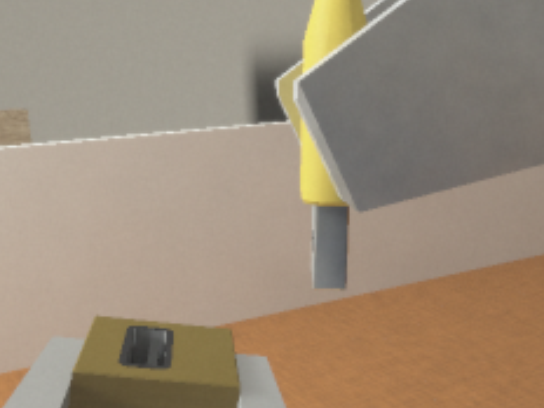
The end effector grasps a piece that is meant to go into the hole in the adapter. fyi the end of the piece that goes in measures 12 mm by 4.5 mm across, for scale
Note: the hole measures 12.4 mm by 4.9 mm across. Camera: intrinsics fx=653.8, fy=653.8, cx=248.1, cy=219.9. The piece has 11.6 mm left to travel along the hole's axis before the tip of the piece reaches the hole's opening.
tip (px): [327, 277]
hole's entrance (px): [147, 346]
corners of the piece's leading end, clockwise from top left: [310, 266], [339, 267], [346, 290], [313, 290]
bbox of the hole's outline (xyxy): [125, 327, 167, 366]
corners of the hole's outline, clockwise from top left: [134, 327], [167, 331], [163, 366], [125, 363]
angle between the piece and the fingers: 63.4 degrees
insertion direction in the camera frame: [-0.14, 0.97, 0.20]
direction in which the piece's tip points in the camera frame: [-0.01, 0.98, 0.20]
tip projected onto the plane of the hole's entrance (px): [314, 351]
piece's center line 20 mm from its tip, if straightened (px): [350, 141]

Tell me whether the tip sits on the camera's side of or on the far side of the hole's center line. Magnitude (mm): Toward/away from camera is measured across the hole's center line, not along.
7 mm to the far side

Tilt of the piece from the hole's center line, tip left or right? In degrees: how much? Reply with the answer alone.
7.4 degrees right

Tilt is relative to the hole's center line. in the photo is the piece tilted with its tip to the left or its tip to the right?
right

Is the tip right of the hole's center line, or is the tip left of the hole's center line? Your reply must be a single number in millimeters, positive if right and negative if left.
+24

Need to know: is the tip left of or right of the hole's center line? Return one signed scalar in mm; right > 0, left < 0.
+24
